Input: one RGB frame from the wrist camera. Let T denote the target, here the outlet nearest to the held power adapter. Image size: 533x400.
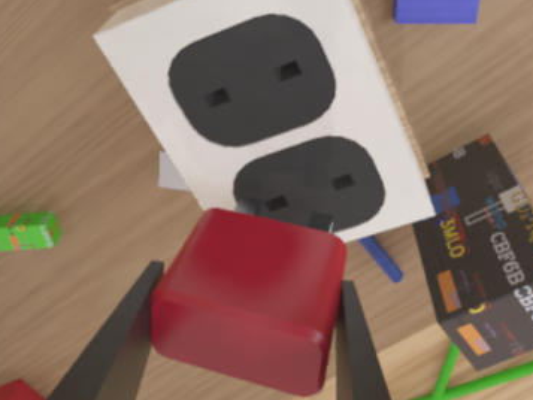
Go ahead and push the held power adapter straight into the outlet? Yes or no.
No. Tilt the held power adapter's back end 12 degrees right and 5 degrees away from the camera, pivoting on its leading end. Roll it 28 degrees counterclockwise, as seen from its back end. Move the held power adapter 6.7 mm right and 1.5 mm towards the camera. Then slide it straight in.
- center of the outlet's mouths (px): (308, 193)
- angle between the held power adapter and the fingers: 10 degrees
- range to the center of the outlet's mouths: 16.4 cm
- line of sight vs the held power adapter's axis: 39 degrees
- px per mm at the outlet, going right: 3.2
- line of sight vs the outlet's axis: 40 degrees
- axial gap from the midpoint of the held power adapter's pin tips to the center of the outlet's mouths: 5.7 mm
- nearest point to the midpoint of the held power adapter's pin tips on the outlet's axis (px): (308, 206)
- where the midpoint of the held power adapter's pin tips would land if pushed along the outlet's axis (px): (287, 196)
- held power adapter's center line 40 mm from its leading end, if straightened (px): (279, 332)
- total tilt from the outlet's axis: 13 degrees
